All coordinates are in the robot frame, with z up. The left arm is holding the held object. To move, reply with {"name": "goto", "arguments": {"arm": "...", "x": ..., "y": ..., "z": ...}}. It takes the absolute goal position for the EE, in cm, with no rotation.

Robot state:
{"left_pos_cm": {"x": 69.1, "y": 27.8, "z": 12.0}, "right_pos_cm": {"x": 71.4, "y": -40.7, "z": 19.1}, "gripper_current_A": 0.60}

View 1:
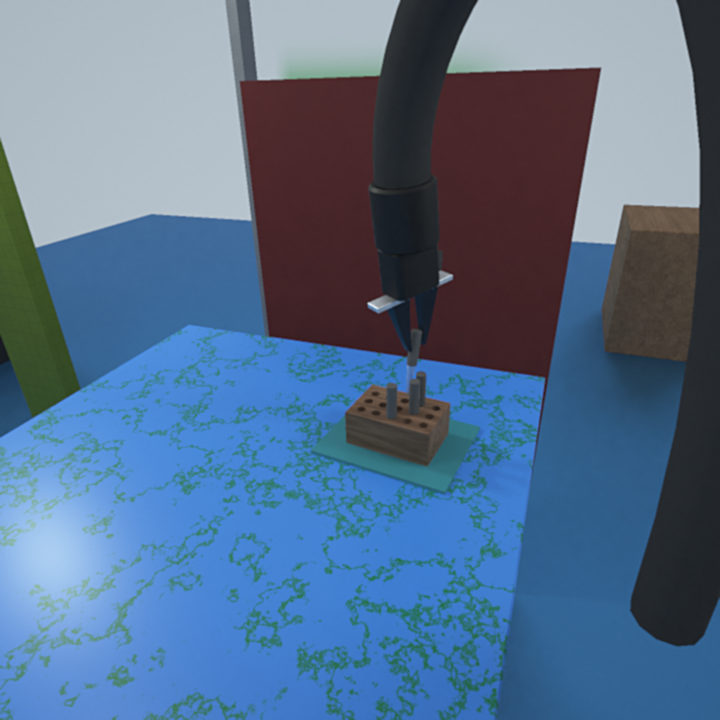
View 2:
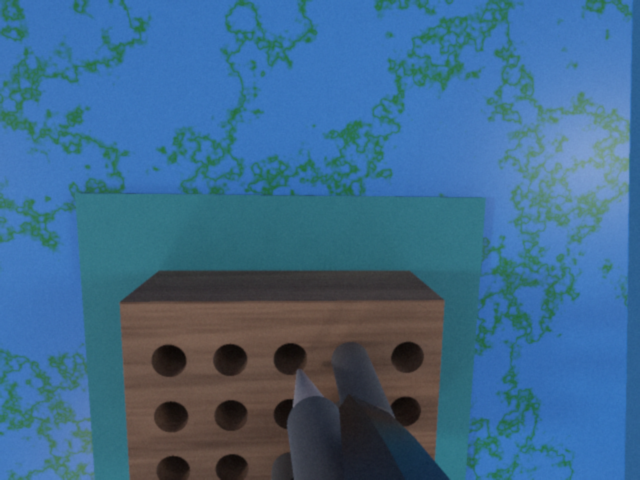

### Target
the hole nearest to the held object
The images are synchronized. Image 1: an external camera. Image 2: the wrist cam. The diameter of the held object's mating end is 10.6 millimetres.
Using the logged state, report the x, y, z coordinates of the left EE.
{"x": 69.1, "y": 27.8, "z": 12.0}
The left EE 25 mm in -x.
{"name": "goto", "arguments": {"arm": "left", "x": 66.6, "y": 27.8, "z": 12.0}}
